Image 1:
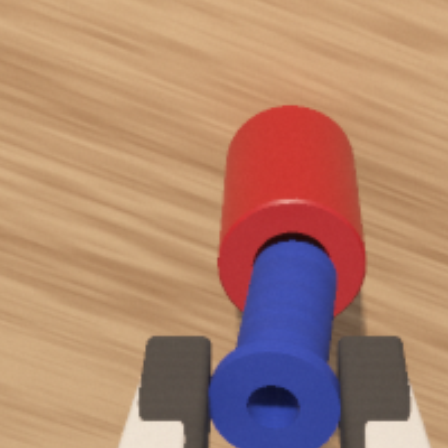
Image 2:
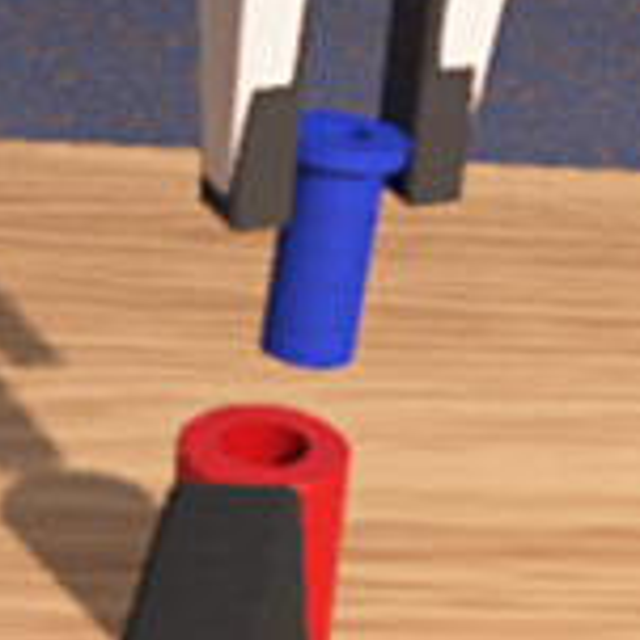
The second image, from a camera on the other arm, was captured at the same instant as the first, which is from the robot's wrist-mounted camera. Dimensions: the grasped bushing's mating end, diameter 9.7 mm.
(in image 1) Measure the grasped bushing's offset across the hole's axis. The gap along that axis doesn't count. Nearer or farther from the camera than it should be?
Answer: nearer

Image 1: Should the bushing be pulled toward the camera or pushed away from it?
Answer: pushed

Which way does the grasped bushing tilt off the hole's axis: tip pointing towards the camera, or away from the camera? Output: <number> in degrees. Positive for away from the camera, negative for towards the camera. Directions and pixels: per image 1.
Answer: -3

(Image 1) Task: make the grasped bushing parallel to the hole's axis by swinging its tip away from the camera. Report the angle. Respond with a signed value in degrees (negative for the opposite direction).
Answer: 3

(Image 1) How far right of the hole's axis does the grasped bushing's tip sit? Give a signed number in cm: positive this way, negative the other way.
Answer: 0.0

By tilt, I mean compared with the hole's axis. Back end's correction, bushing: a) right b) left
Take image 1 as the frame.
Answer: a

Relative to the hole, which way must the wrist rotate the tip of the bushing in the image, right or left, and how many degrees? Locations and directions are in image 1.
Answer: Left, 6 degrees
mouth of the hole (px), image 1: (292, 267)
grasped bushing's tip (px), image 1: (294, 278)
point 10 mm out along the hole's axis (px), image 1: (292, 308)
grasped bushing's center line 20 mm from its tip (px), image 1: (277, 384)
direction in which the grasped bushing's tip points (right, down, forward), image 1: [0.10, -0.47, 0.88]
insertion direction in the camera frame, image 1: [0.00, -0.43, 0.90]
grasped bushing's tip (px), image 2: (305, 350)
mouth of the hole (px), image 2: (264, 444)
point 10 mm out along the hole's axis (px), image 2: (272, 361)
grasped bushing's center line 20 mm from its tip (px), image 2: (337, 166)
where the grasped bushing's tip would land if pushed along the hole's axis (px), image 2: (293, 475)
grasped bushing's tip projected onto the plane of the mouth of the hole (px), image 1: (293, 218)

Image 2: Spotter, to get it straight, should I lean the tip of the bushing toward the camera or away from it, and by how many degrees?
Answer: Away from the camera, 5°
